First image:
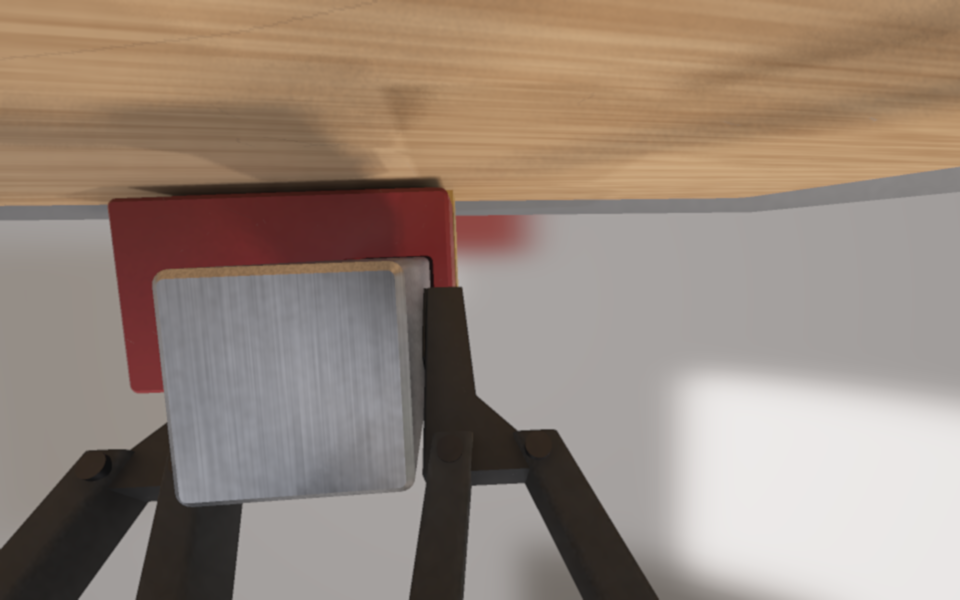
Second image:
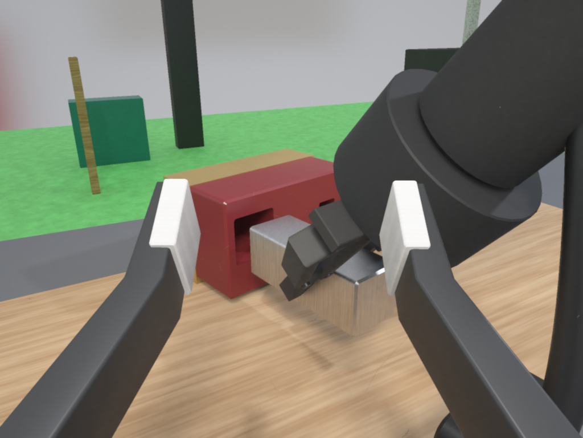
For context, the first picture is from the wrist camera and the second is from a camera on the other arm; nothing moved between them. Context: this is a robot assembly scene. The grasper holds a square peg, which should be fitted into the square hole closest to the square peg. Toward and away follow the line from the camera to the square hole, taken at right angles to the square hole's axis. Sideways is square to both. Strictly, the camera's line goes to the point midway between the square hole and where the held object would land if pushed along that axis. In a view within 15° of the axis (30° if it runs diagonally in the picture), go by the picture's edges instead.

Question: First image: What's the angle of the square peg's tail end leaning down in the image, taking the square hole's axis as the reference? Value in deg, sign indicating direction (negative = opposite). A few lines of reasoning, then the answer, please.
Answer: Tip at [381, 308]
50 mm back along its center line: [348, 336]
If it were straight, that would be at [337, 338]
The difference has a component of 2.4 px up in the image
At about 4.58 px/mm, that's 2.4 / 4.58 = 0.5 mm
Its tail end leans asin(0.5 / 50) = 1° that way, so its tip points down in the image
Answer: -1

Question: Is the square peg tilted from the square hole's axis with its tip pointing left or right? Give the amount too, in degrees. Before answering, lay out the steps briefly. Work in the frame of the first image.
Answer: Tip at [381, 308]
50 mm back along its center line: [348, 336]
If it were straight, that would be at [337, 338]
The difference has a component of 10.6 px right
At about 4.68 px/mm, that's 10.6 / 4.68 = 2.3 mm
Its tail end leans asin(2.3 / 50) = 3° that way, so its tip points left
Answer: 3° left

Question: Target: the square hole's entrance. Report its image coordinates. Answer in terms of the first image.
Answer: [389, 302]

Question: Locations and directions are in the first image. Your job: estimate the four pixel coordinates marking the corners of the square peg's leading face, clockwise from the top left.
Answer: [330, 264], [425, 260], [429, 351], [337, 356]

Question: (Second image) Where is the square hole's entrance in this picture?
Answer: [255, 236]

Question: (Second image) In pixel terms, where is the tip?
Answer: [270, 243]

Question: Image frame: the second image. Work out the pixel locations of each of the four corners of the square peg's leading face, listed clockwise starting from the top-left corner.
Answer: [250, 227], [288, 215], [288, 257], [251, 271]

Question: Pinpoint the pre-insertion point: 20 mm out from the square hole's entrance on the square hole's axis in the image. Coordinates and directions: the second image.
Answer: [274, 245]

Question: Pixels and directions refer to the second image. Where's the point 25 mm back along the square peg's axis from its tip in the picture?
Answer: [295, 256]

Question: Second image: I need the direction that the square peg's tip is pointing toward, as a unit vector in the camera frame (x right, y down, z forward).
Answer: [-0.64, -0.29, 0.71]

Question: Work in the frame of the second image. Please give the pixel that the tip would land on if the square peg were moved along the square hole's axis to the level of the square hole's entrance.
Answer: [255, 236]

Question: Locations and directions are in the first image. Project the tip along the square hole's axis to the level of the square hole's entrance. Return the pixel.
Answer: [389, 303]
